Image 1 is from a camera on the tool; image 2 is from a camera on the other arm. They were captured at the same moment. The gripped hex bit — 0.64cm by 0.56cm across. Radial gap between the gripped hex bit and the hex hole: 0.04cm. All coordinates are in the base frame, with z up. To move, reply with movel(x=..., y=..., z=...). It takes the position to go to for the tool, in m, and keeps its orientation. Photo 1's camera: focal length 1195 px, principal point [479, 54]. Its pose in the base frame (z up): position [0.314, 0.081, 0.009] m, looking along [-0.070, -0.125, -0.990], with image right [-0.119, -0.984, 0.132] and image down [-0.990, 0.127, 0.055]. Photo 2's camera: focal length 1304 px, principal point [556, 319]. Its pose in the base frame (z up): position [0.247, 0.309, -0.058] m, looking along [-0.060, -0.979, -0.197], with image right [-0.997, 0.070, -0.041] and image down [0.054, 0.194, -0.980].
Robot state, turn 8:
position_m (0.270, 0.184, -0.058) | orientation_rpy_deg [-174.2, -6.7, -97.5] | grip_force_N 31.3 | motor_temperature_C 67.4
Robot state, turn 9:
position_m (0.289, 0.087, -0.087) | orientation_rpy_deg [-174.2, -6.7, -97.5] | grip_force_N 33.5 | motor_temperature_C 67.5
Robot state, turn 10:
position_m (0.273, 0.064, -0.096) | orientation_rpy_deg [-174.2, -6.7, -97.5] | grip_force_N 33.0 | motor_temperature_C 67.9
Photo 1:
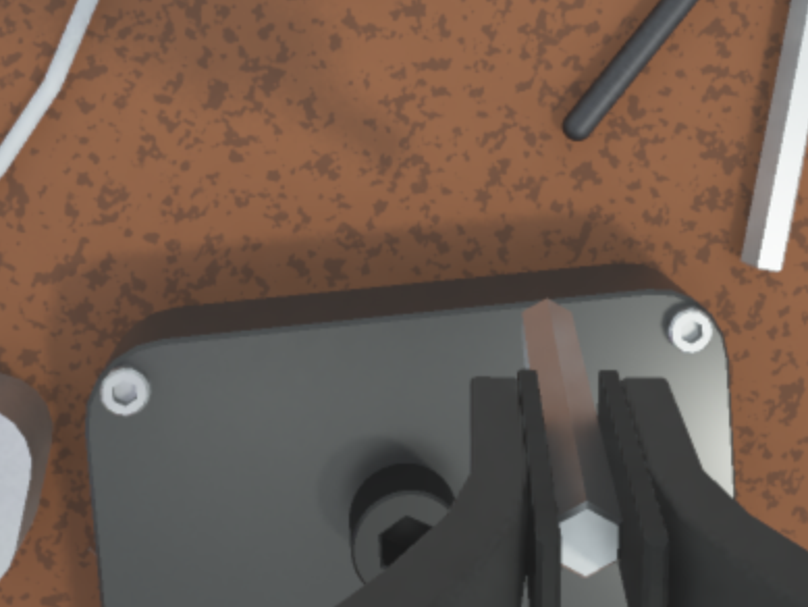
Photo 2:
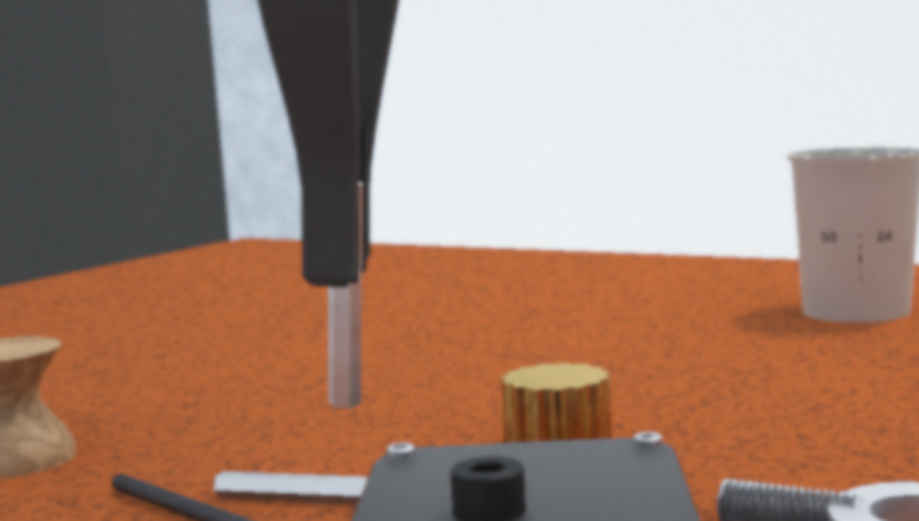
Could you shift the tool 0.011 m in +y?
movel(x=0.273, y=0.075, z=-0.096)
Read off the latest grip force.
33.0 N
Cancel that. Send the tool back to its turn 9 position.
movel(x=0.289, y=0.087, z=-0.087)
